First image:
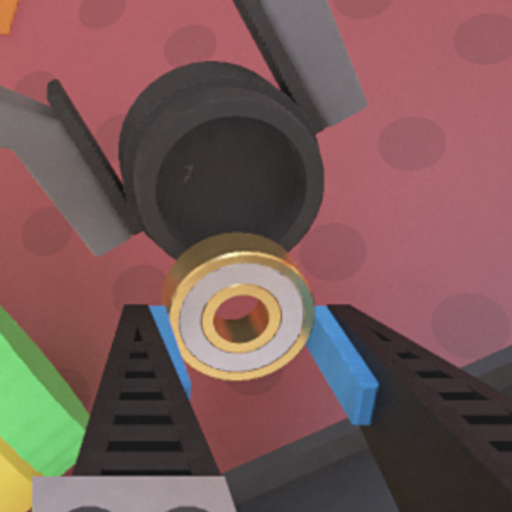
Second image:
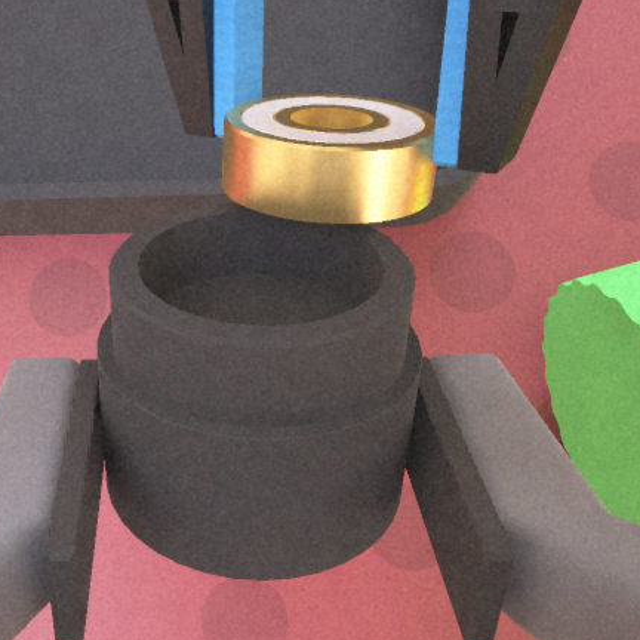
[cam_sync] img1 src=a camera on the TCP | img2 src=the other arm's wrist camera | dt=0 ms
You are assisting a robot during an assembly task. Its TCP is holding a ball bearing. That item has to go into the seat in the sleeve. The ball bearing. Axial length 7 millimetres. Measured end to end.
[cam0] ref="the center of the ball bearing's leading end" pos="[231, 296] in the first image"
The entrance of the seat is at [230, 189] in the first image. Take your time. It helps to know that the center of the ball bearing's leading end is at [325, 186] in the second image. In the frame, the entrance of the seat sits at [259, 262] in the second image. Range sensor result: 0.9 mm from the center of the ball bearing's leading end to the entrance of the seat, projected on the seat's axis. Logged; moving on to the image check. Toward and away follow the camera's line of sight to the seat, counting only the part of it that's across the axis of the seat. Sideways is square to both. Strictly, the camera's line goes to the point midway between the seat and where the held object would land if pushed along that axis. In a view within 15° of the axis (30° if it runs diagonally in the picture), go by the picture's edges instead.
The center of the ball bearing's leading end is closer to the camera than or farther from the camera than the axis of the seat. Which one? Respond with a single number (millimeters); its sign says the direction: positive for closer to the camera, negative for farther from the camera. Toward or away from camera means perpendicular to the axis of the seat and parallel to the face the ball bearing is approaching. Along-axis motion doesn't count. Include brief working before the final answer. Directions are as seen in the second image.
The second image: leading end at [325, 186], seat at [259, 262]
The first image: leading end at [231, 296], seat at [230, 189]
Let g be the gap along the axis, d the offset away from the second image's camera, and s the offset to the right in the second image
s ≈ 5.7 mm
In the second image it looks 7.8 mm out along the axis: 0.89 g + 0.46 d - 0.02 s = 7.8
In the first image it looks 13.9 mm out along the axis: 0.33 g + 0.93 d - 0.14 s = 13.9
Solving: g = 0.9 mm, d = 15.5 mm
Answer: -15.5
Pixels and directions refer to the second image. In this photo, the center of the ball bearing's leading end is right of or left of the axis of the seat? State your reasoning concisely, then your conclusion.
Leading end at [325, 186], seat at [259, 262]
Gap along the axis ≈ 0.9 mm
Pushed straight in, it lands at [324, 194]
Its miss has a component of 60.3 px right
Scale that way ≈ 10.63 px/mm
Offset = 60.3 / 10.63 = 5.7 mm
Answer: Right
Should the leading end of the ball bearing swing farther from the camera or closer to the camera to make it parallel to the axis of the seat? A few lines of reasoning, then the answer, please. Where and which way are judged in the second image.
If it were straight, the ball bearing would be seen about 67° from end-on
It's seen about 72° from end-on
Its rear end leans 72 - 67 = 5° farther from the camera, so its leading end points closer to the camera
Answer: Farther
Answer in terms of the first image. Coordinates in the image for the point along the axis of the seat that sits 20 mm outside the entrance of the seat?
[258, 236]
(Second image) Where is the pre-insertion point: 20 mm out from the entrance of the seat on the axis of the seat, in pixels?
[268, 29]
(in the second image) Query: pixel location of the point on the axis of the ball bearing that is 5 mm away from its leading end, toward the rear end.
[329, 137]
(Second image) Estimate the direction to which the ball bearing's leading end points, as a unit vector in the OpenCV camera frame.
[0.00, 0.88, 0.47]
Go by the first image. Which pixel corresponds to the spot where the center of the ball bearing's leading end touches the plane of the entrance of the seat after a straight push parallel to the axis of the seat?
[230, 294]
